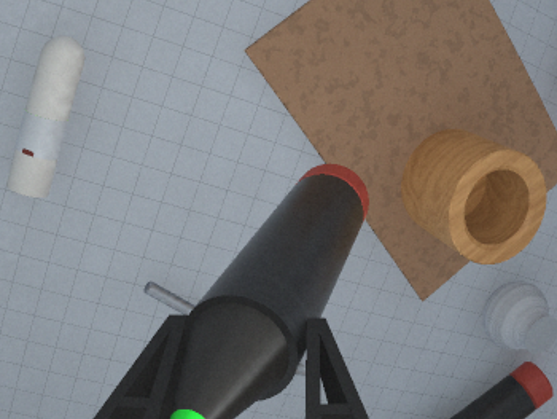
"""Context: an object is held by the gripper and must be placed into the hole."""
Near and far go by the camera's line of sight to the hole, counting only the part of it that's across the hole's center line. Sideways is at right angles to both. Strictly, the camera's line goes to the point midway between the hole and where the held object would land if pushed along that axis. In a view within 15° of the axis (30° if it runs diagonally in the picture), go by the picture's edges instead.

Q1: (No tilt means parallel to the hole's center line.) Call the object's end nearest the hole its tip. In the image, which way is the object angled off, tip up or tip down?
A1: Tip up
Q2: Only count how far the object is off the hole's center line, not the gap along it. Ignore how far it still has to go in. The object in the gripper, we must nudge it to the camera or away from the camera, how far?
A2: Away from the camera, 50.1 mm.
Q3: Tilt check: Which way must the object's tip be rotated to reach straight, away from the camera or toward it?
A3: The tip must be rotated 27° toward the camera.
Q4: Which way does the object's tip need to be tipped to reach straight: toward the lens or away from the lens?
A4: Toward the lens, by 27°.
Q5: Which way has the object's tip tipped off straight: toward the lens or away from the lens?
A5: Away from the lens, by 27°.
